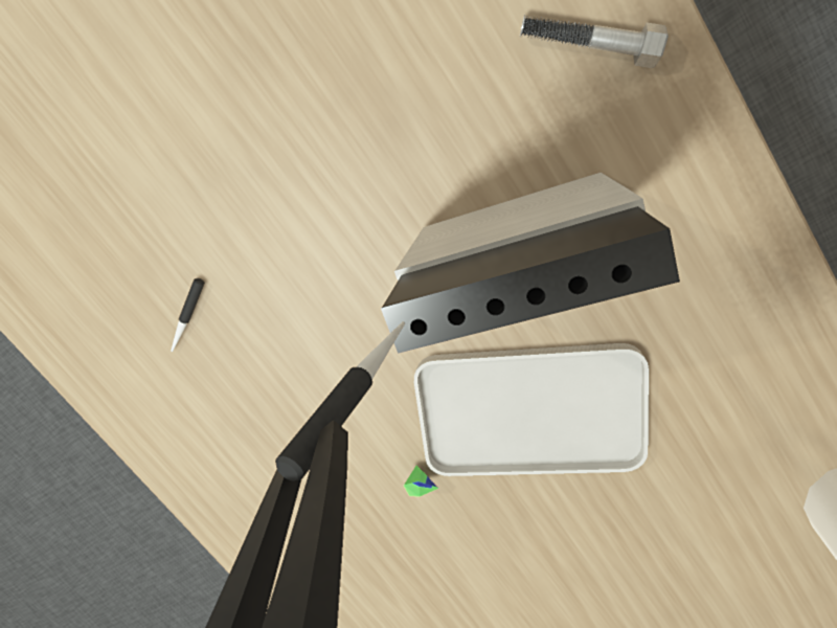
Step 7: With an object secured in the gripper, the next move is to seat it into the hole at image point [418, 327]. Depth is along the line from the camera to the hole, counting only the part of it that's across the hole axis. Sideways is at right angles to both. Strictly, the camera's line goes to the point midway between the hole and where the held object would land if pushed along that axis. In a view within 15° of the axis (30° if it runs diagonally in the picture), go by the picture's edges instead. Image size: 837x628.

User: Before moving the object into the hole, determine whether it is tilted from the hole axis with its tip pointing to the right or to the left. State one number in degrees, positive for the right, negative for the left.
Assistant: 10
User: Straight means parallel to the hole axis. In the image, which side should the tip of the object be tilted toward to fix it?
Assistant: Left
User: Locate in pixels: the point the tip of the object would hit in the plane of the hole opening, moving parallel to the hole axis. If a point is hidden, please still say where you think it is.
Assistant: (418, 290)
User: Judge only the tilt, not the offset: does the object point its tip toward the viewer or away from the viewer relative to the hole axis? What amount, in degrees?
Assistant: Toward, 18°
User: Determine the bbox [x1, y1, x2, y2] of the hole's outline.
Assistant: [409, 318, 427, 335]
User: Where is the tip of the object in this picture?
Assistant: (403, 322)
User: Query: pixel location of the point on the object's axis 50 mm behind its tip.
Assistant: (324, 424)
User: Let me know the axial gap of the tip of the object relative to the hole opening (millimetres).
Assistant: 35 mm
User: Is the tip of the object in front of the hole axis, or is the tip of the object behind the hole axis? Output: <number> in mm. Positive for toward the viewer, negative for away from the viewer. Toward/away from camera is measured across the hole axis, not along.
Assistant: 15
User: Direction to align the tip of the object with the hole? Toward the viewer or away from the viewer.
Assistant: Away
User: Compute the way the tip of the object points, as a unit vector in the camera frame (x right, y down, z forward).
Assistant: [0.40, -0.52, 0.75]
